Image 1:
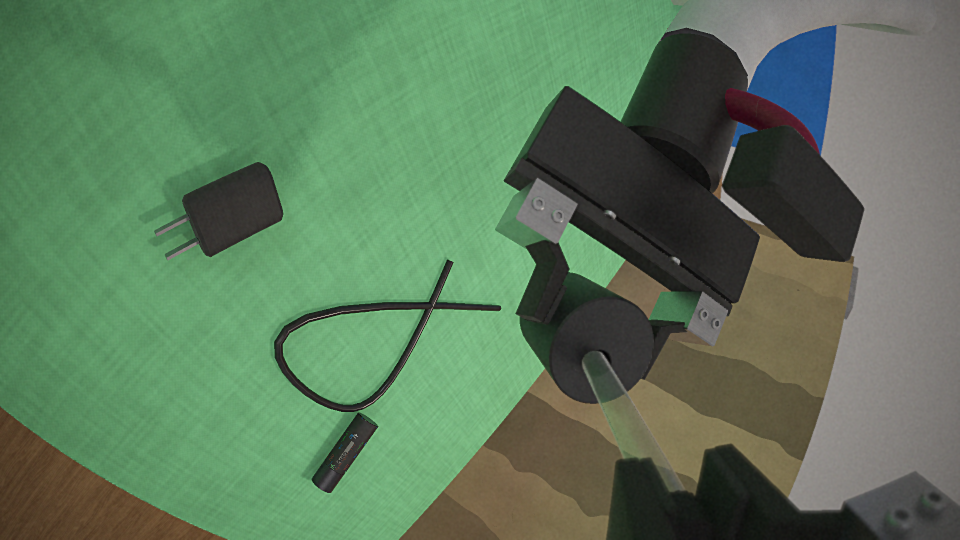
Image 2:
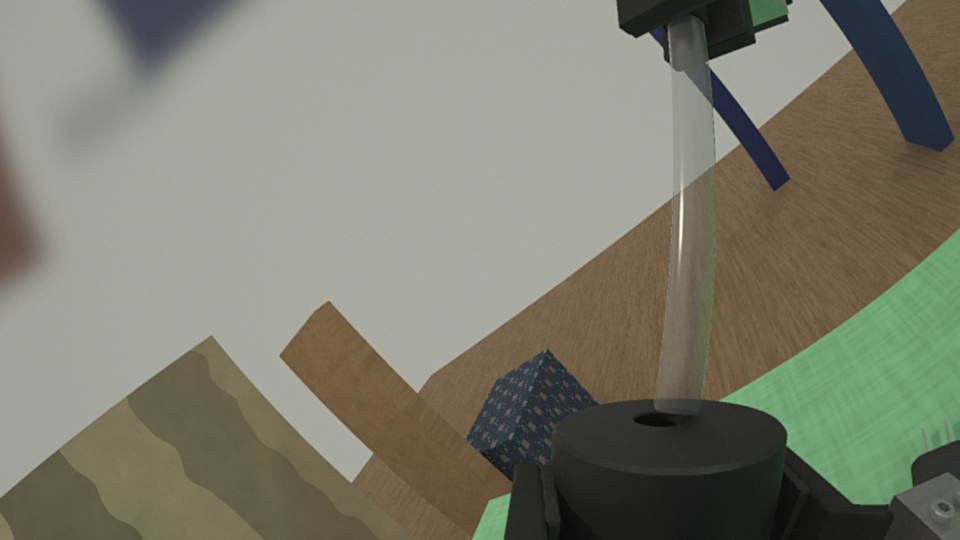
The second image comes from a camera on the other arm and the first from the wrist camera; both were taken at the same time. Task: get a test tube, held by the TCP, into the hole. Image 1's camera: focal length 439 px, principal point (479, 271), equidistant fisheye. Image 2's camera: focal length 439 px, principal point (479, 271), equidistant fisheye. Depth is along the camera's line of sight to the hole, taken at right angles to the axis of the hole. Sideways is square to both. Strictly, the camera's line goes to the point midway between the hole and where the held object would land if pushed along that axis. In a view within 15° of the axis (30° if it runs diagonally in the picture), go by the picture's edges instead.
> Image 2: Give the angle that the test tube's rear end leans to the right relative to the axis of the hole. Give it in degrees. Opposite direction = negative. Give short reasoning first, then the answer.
Leading end at (676, 411)
50 mm back along its center line: (694, 142)
If it were straight, that would be at (664, 129)
The difference has a component of 28.9 px to the right
At about 5.16 px/mm, that's 28.9 / 5.16 = 5.6 mm
Its rear end leans asin(5.6 / 50) = 6° that way, so its leading end points to the left
Final answer: +6
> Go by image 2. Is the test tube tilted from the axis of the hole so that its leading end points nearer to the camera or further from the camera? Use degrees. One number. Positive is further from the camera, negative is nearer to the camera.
-7
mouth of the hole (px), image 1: (598, 363)
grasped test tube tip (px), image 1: (593, 361)
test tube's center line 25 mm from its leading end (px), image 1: (609, 391)
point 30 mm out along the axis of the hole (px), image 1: (635, 400)
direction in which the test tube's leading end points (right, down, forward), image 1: [0.05, -0.16, 0.99]
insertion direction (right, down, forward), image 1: [-0.12, -0.17, 0.98]
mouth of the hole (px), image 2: (661, 418)
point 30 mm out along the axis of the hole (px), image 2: (661, 245)
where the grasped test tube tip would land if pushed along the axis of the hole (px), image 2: (675, 416)
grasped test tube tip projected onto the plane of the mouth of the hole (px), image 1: (592, 360)
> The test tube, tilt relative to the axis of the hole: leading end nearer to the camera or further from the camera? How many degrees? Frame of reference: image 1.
7 degrees further
